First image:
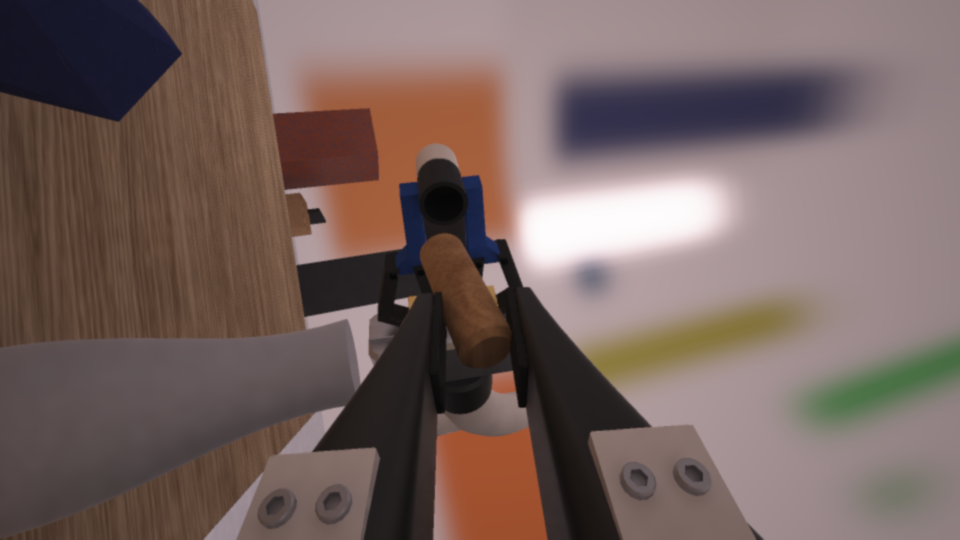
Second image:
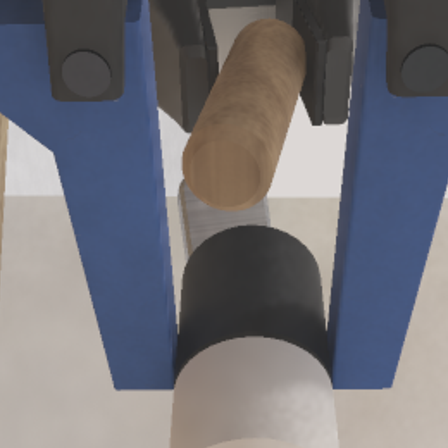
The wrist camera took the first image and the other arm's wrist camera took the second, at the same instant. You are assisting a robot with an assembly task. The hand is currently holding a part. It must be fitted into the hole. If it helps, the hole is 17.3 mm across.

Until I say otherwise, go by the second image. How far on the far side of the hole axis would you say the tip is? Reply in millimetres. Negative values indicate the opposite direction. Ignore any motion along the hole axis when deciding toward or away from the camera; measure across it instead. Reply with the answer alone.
-2.2
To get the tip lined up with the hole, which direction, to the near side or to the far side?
Far side
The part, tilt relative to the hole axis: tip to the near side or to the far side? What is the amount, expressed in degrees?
Near side, 0.2°
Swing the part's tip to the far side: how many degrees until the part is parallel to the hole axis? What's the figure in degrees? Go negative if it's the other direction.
0.2
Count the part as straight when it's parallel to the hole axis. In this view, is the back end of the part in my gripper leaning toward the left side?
No
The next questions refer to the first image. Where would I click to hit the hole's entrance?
(444, 204)
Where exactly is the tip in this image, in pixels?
(440, 249)
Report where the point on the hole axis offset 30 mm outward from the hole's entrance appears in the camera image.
(451, 243)
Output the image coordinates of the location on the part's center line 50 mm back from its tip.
(487, 347)
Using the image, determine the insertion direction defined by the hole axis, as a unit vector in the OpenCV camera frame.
[-0.16, -0.62, 0.77]
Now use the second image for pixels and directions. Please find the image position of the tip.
(225, 174)
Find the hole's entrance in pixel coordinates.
(251, 286)
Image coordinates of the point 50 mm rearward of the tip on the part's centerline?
(269, 59)
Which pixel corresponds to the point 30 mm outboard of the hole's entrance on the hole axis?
(249, 186)
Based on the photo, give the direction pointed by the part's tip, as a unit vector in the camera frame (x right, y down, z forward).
[-0.19, 0.71, -0.68]
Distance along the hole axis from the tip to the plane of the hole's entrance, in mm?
30.2 mm
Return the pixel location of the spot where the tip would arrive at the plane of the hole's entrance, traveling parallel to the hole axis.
(222, 273)
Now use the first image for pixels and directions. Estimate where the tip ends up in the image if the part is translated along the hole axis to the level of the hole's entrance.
(434, 210)
